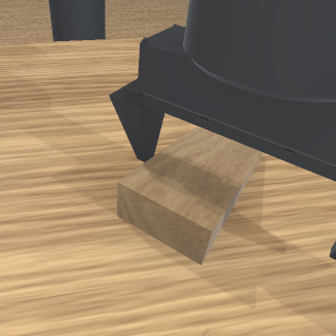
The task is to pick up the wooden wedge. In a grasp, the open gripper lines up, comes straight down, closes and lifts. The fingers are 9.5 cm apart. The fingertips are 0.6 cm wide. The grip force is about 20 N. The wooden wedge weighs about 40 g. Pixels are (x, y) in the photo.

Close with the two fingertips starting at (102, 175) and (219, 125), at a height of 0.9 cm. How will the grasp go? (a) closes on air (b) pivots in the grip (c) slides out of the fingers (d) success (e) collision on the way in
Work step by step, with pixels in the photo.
Way in: clear.
The fingers overlap it by 0.4 cm from their tips.
They meet a corner or a slope.
That's too steep for friction to hold.
Answer: c
